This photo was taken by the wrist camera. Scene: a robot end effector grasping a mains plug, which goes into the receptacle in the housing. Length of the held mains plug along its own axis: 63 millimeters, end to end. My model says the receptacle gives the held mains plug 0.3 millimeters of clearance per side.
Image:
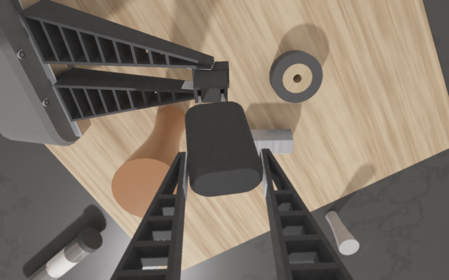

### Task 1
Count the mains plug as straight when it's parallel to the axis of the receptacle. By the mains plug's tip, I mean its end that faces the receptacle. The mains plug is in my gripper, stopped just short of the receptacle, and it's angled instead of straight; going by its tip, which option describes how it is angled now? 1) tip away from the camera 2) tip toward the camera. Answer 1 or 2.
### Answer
1
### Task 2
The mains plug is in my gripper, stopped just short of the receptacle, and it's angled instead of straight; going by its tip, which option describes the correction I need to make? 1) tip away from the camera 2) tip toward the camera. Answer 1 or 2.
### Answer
2
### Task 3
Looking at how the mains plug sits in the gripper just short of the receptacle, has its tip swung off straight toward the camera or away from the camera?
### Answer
Its tip has swung 2° away from the camera.
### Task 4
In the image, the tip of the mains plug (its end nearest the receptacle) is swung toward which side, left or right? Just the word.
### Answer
left
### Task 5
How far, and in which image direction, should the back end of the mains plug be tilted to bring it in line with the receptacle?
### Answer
6° to the left
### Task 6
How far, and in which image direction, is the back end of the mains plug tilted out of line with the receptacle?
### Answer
6° to the right
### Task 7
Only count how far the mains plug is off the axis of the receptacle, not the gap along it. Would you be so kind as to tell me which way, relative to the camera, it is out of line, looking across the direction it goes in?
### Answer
Away from the camera
